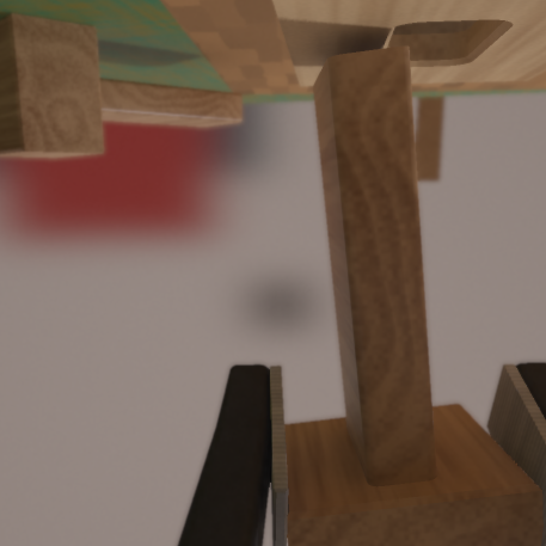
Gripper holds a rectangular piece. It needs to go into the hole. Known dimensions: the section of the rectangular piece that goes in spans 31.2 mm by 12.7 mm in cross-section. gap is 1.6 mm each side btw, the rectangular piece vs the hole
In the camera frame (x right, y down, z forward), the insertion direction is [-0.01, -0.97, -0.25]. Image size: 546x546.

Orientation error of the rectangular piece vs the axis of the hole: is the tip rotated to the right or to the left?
Left

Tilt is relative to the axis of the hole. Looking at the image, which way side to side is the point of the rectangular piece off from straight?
Left

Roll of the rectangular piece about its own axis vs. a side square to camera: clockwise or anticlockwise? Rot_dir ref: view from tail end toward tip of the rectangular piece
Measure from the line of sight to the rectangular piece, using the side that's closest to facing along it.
Clockwise

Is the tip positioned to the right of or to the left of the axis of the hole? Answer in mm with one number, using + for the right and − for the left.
-14

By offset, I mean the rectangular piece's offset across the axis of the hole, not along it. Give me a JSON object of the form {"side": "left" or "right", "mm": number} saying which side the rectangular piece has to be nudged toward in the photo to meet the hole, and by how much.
{"side": "right", "mm": 14}

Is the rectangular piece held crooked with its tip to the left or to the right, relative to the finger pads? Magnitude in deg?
7 deg left

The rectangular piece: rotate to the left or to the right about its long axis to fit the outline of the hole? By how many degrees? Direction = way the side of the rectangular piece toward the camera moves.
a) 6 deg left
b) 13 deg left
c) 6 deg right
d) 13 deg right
a

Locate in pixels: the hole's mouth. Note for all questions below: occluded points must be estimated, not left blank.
(436, 47)

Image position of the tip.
(355, 69)

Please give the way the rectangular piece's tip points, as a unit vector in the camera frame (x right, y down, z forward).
[-0.13, -0.96, -0.24]

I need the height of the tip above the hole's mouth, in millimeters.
3

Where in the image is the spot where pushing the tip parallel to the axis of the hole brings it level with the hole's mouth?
(355, 50)

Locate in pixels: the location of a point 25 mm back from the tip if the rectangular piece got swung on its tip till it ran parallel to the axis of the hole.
(350, 215)
